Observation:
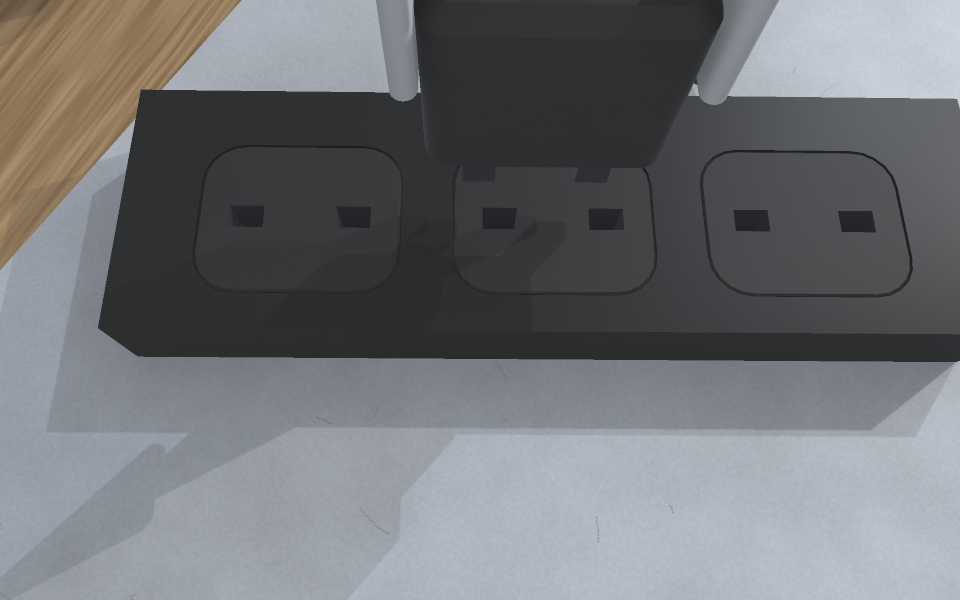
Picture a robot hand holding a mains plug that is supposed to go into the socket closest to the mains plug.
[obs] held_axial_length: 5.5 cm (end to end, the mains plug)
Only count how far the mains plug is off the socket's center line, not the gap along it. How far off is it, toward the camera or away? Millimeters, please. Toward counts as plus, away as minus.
-4.1 mm
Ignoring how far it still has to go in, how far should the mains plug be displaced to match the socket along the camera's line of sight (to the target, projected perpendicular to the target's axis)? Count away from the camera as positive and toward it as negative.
-4.1 mm
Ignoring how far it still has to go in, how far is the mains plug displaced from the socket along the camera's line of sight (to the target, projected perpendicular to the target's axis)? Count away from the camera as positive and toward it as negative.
+4.1 mm
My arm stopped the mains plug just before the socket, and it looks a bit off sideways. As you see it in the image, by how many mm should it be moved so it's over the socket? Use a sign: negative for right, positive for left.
-5.7 mm
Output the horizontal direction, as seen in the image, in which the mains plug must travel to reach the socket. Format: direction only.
right
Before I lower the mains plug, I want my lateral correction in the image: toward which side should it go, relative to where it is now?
The right.
